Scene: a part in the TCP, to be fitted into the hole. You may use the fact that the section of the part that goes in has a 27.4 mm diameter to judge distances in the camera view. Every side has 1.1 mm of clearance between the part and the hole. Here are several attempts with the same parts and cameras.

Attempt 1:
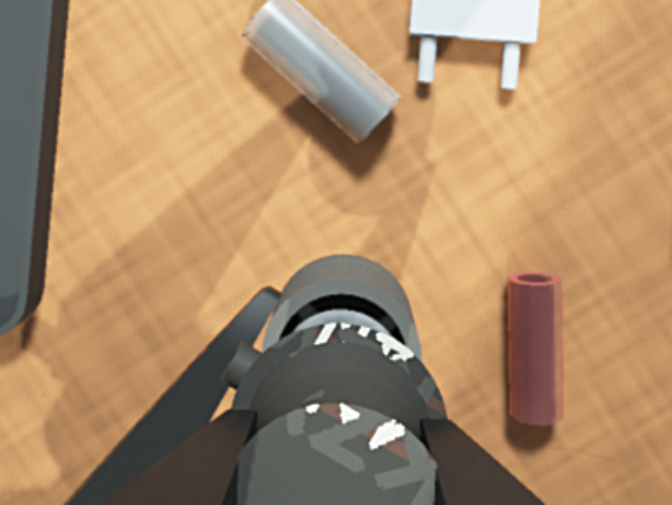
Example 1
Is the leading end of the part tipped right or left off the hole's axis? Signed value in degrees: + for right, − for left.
0

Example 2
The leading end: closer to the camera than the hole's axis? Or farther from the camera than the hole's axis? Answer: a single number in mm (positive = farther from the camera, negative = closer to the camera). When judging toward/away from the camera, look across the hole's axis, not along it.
1

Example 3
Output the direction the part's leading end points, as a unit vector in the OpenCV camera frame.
[0.02, -0.01, 1.00]

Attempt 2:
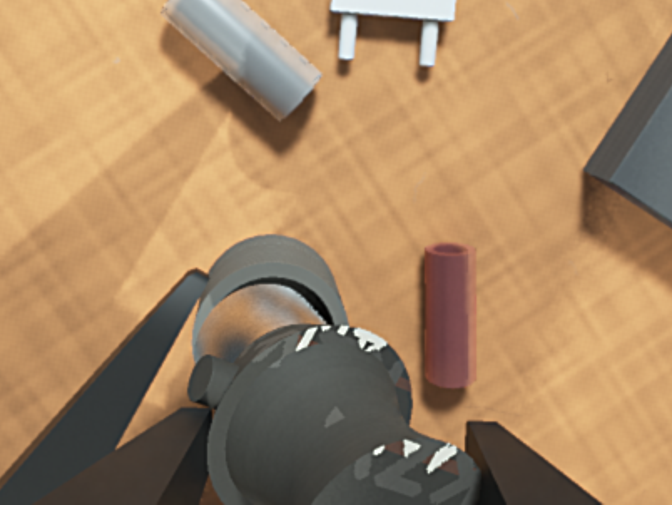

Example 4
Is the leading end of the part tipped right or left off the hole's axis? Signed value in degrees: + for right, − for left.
-18

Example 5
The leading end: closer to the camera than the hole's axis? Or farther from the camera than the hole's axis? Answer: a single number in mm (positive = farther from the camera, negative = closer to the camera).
-4

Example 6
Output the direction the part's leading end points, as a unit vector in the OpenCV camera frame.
[-0.40, -0.20, 0.89]

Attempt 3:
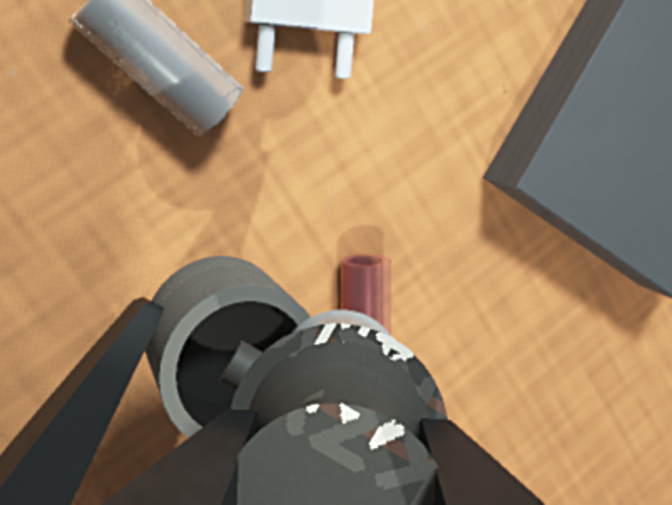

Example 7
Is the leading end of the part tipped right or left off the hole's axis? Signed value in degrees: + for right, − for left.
21

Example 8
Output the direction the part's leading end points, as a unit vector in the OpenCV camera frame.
[0.02, -0.01, 1.00]

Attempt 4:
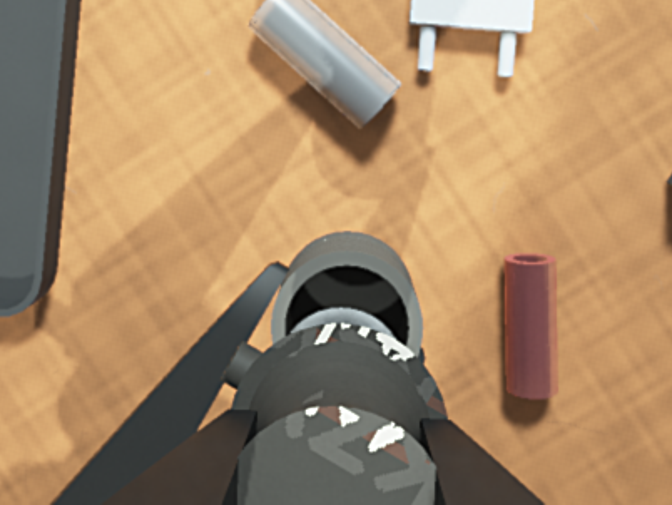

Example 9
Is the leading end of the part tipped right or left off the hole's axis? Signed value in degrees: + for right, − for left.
0

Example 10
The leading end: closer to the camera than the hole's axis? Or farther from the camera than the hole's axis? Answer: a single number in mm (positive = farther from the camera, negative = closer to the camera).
5

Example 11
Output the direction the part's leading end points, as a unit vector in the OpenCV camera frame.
[0.02, -0.02, 1.00]

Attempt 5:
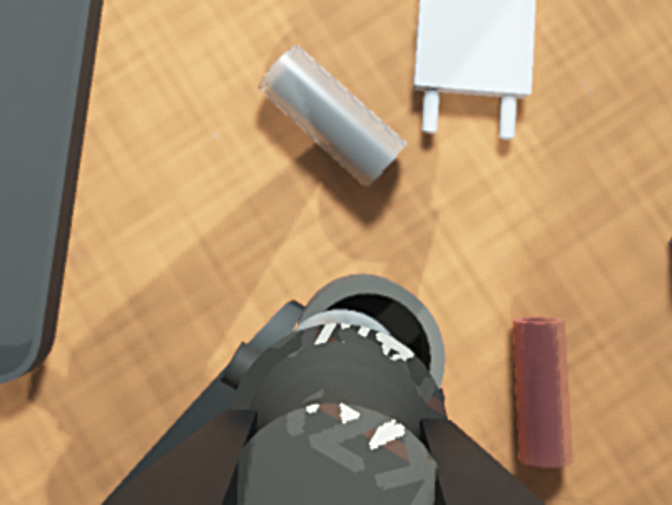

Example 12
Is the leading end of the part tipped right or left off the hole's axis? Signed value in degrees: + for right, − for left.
2

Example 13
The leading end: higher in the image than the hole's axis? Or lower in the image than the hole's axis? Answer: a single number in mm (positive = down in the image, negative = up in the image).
1

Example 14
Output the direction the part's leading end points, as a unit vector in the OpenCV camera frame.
[0.02, -0.01, 1.00]

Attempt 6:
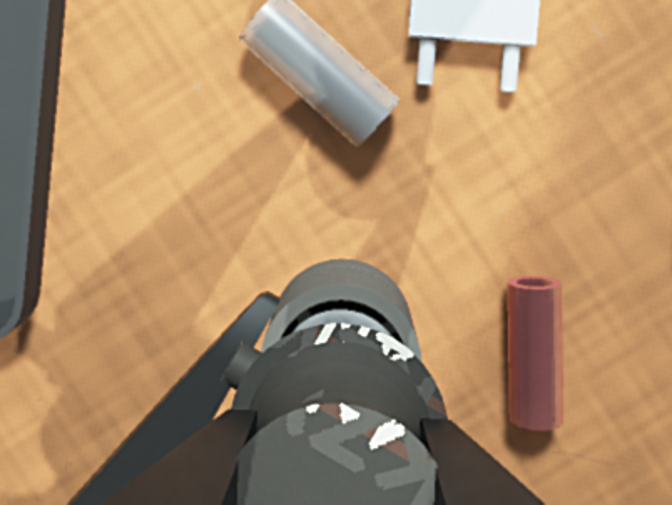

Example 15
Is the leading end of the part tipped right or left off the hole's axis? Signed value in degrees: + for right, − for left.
0

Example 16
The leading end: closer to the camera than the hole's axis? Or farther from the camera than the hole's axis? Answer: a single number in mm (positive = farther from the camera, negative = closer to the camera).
0

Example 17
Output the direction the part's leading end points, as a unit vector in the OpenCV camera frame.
[0.02, -0.01, 1.00]
